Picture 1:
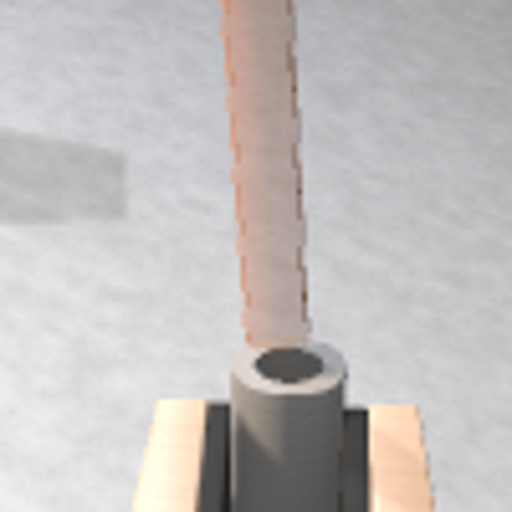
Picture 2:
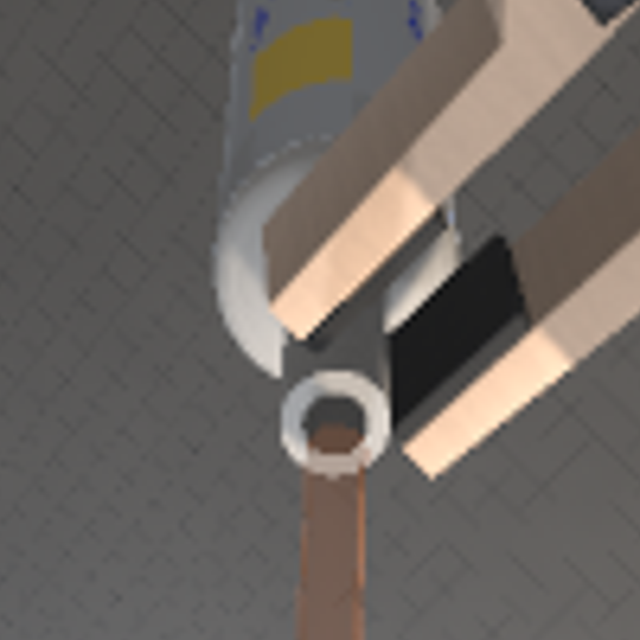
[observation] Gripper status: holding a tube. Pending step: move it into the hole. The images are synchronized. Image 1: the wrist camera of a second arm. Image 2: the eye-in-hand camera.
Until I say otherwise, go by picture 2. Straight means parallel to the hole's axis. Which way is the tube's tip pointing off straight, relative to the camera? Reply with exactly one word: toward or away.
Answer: toward
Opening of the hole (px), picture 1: [289, 365]
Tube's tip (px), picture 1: [277, 338]
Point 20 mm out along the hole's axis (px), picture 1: [295, 189]
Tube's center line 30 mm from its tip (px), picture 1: [259, 49]
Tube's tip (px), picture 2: [336, 450]
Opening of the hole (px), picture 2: [335, 424]
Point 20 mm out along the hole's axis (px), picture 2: [334, 520]
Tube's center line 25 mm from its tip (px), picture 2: [330, 601]
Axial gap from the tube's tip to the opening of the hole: 3 mm
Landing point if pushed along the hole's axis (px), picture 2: [336, 439]
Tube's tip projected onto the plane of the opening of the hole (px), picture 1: [276, 359]
